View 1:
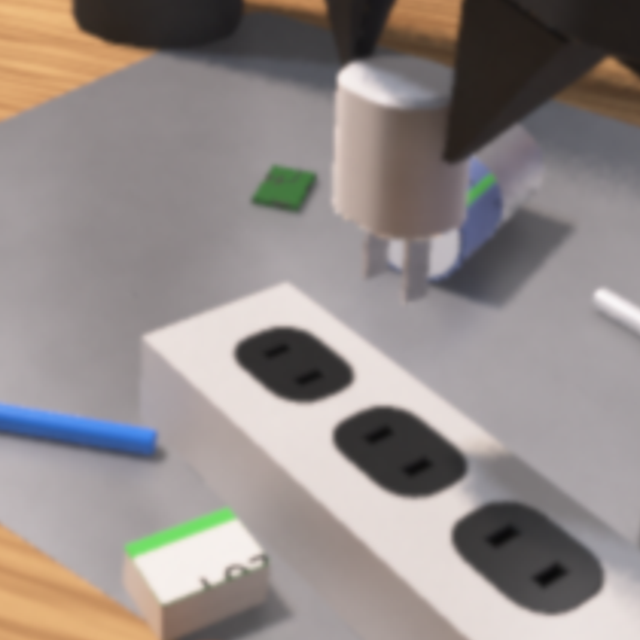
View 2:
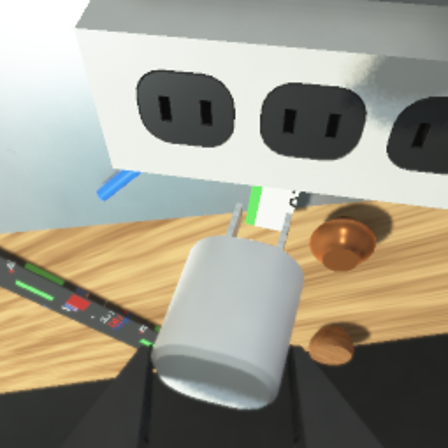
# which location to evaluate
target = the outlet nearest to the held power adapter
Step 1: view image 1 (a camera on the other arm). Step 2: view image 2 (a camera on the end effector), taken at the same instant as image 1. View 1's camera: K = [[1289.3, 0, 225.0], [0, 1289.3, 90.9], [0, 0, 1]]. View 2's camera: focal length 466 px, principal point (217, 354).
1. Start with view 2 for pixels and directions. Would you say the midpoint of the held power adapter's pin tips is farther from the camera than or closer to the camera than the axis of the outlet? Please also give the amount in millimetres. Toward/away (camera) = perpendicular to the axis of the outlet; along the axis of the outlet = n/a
Closer, 0.5 mm
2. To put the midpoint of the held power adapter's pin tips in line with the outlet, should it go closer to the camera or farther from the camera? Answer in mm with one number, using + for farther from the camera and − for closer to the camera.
0.5
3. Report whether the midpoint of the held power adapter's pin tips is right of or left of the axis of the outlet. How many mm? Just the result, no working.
Left, 8.3 mm
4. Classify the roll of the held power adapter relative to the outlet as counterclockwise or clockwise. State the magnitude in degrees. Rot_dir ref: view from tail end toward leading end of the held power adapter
Clockwise, 2 deg
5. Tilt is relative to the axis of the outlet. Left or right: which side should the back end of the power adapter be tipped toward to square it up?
Right
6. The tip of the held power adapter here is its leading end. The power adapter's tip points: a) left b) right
b
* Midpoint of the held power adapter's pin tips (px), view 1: (393, 287)
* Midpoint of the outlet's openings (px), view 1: (399, 449)
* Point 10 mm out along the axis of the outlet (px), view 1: (403, 413)
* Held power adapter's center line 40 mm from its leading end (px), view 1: (404, 116)
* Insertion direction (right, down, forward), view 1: [-0.05, 0.91, 0.42]
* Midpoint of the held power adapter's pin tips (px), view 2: (263, 215)
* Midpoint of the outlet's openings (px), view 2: (311, 124)
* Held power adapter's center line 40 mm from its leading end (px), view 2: (222, 348)
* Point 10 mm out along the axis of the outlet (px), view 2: (307, 148)
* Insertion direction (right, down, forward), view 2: [0.19, -0.88, 0.44]
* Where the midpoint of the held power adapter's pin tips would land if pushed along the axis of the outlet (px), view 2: (283, 119)
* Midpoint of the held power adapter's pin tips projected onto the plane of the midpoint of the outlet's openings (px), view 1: (377, 428)
